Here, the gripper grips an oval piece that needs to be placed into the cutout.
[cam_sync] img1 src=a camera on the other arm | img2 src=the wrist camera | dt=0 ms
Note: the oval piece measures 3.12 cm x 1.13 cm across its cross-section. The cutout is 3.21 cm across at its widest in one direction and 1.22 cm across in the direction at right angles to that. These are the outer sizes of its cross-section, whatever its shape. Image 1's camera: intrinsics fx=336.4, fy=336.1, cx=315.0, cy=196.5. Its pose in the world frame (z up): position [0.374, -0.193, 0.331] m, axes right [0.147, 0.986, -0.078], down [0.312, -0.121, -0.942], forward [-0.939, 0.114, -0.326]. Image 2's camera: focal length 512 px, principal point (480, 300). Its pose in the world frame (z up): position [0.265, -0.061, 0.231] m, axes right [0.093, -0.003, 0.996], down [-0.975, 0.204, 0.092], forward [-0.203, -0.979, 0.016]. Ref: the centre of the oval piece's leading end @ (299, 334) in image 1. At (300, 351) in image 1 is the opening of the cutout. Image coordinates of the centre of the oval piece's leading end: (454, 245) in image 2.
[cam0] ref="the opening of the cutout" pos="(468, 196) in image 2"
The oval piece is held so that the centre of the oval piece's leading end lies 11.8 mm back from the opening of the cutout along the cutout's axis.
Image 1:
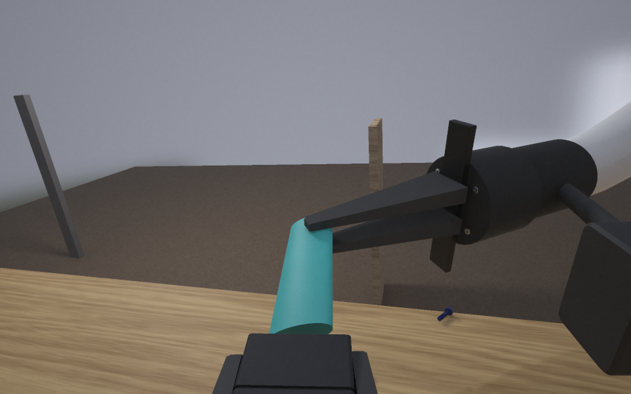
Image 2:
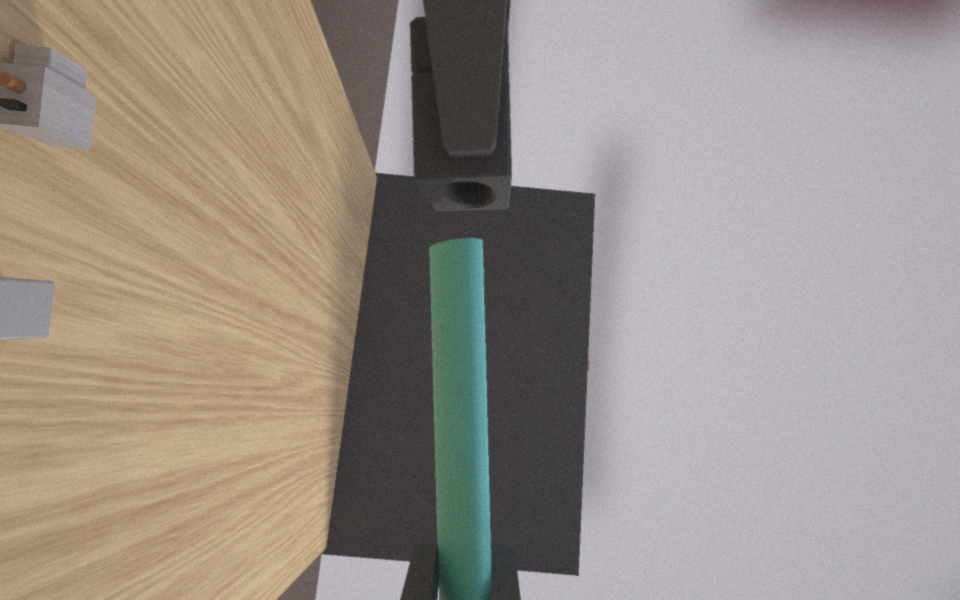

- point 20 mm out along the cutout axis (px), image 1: (304, 314)
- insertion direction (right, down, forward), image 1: [-0.04, 0.44, -0.90]
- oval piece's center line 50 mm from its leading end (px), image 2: (459, 443)
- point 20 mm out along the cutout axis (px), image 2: (470, 277)
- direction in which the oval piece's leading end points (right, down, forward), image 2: [-0.03, -1.00, -0.01]
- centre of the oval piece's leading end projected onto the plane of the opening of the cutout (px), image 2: (453, 198)
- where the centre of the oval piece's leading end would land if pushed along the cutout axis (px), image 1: (297, 357)
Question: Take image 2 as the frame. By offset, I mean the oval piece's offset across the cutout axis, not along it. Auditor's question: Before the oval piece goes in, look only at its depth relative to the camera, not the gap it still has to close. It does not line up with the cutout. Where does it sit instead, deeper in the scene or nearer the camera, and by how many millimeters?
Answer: Deeper in the scene, 2 mm
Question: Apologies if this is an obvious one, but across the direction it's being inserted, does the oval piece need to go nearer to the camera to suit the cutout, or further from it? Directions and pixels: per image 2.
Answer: nearer
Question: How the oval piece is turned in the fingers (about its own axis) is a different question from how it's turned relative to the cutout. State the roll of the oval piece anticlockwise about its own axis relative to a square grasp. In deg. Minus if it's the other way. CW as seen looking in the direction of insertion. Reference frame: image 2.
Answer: -19
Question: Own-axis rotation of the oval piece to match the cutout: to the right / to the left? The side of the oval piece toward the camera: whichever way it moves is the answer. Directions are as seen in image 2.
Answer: left
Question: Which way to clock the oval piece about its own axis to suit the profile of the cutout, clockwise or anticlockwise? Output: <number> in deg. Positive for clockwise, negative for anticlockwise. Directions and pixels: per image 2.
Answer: -19
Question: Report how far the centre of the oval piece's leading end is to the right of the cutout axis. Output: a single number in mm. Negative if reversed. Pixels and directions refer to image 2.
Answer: -4
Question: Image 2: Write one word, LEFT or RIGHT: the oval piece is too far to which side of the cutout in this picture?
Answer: LEFT
